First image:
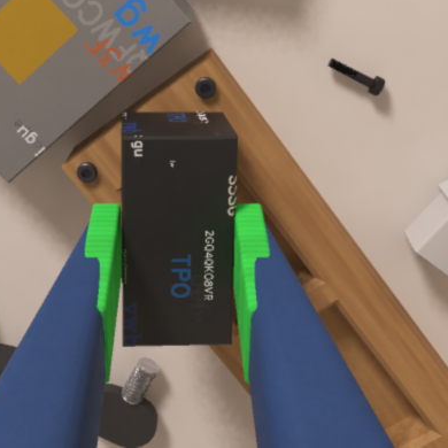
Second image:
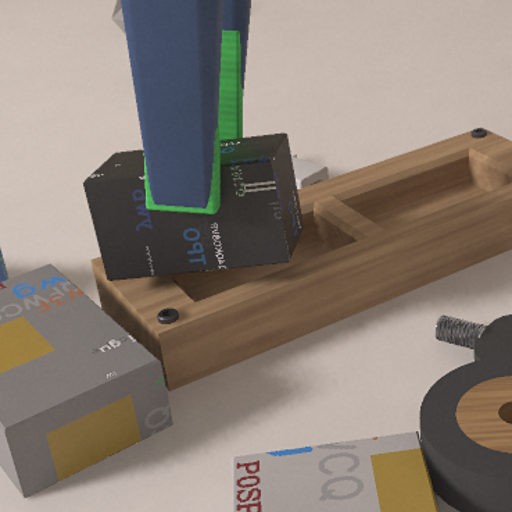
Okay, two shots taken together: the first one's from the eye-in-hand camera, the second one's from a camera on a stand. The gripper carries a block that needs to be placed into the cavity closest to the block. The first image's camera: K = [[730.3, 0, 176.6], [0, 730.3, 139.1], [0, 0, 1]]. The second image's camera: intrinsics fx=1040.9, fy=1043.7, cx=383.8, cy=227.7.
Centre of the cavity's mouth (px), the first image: (221, 237)
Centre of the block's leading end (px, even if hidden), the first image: (171, 205)
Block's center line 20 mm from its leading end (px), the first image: (175, 229)
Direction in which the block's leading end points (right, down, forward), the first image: [-0.06, -0.22, 0.97]
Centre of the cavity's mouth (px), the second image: (259, 247)
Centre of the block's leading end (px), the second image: (209, 254)
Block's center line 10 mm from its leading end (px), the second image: (202, 223)
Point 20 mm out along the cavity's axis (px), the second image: (251, 190)
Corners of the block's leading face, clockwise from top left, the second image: (137, 247), (301, 229), (288, 262), (110, 280)
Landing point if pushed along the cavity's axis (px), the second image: (212, 272)
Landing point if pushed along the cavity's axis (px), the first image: (173, 197)
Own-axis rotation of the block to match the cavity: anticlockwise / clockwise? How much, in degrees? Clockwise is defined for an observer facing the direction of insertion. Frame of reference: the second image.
37.6° anticlockwise
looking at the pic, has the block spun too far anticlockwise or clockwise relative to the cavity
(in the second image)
clockwise
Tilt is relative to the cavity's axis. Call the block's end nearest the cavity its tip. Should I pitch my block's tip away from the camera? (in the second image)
Yes.
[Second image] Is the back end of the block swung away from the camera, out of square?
Yes
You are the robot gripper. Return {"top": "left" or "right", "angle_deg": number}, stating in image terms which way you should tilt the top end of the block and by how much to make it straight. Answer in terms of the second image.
{"top": "right", "angle_deg": 2.7}
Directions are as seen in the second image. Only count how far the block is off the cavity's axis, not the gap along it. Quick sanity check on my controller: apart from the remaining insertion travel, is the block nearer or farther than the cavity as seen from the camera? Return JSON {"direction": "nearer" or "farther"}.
{"direction": "nearer"}
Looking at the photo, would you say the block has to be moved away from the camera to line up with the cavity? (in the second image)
Yes
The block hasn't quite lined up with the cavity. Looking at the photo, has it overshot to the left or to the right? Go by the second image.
It has overshot to the left.
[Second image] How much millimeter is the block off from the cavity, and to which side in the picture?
15.6 mm to the left
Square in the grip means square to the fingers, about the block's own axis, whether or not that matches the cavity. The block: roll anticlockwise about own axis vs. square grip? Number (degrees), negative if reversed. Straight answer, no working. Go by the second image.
-0.6
